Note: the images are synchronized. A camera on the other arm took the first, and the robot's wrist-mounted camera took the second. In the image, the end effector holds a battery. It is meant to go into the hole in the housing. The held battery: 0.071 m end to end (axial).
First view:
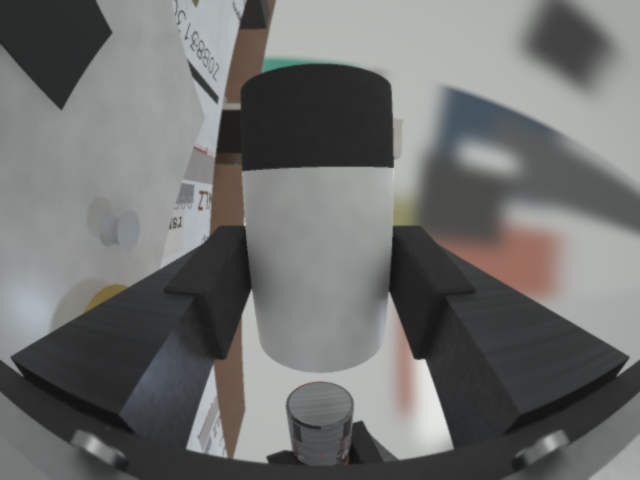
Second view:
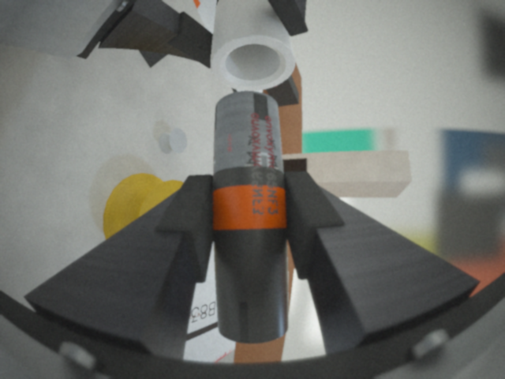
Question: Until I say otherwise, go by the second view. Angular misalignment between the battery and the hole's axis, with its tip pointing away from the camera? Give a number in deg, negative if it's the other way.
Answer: 1
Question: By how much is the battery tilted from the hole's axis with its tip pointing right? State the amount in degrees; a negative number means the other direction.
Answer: 1
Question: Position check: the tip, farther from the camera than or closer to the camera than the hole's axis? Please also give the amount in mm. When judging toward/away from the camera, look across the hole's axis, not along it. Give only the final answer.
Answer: 4.7 mm closer
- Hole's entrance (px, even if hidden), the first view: (321,332)
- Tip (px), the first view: (319,402)
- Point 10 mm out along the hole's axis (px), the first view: (322,359)
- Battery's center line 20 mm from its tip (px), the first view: (320,438)
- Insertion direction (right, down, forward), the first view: [-0.02, -0.97, -0.25]
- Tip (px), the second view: (246,108)
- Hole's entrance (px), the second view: (253,67)
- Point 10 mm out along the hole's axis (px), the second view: (254,85)
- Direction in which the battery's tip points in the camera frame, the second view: [-0.03, -0.98, 0.20]
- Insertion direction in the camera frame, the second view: [-0.05, -0.98, 0.18]
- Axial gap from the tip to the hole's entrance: 23.5 mm
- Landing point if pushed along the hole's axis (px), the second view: (244,59)
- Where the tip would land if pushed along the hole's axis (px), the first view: (317,344)
